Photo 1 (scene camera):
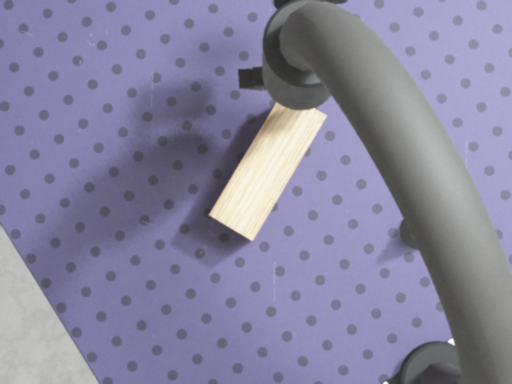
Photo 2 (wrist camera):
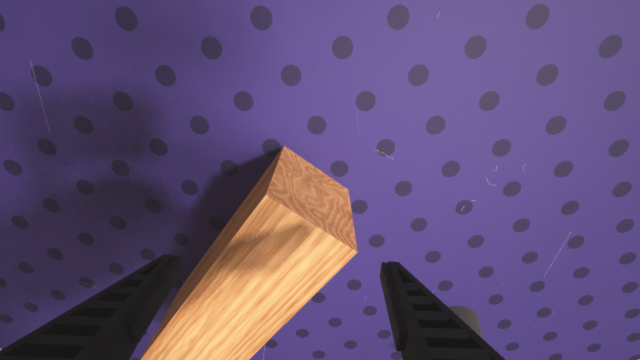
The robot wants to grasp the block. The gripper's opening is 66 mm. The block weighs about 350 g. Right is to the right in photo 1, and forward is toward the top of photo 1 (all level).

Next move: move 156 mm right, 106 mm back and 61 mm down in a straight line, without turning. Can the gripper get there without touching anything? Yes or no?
Yes
